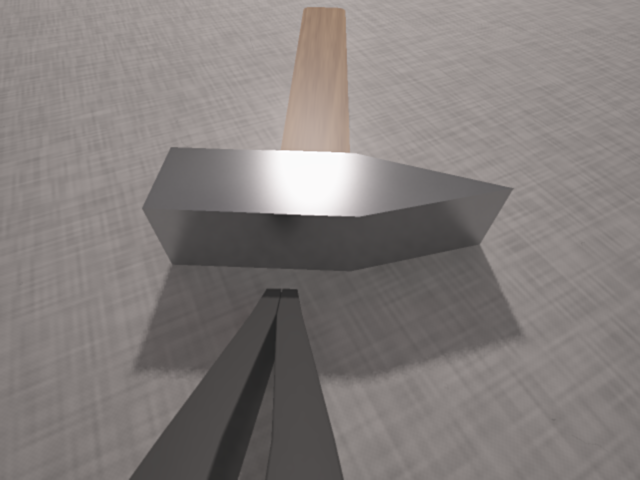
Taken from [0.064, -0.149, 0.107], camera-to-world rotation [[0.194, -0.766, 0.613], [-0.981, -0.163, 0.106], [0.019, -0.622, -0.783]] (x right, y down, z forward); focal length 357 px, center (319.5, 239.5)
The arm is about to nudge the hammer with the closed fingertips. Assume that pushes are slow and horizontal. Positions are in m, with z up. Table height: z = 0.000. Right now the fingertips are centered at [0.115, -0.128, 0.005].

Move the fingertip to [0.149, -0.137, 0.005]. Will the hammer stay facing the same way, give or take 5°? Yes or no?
No
